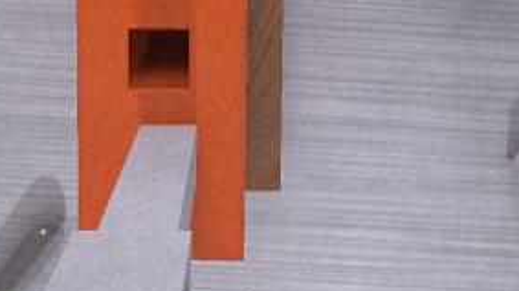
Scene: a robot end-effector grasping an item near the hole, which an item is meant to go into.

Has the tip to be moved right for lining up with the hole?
No
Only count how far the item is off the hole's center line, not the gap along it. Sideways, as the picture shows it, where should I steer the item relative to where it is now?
Further left
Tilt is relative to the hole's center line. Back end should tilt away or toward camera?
away
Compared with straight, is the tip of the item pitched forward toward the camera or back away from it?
The tip is pitched back away from the camera.
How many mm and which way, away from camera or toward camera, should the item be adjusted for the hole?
15.5 mm toward the camera.
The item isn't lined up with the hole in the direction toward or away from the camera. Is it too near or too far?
Too far
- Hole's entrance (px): [158, 59]
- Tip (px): [168, 152]
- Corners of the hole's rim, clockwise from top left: [128, 30], [188, 30], [188, 89], [128, 88]
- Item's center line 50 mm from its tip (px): [142, 250]
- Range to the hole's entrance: 19.2 cm
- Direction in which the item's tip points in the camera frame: [-0.03, -0.08, 1.00]
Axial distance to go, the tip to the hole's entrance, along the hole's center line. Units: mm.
Hard to tell from nearly end-on: about 0 to 9 mm. A side view would settle it.
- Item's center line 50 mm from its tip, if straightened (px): [141, 263]
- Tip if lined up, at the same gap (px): [157, 63]
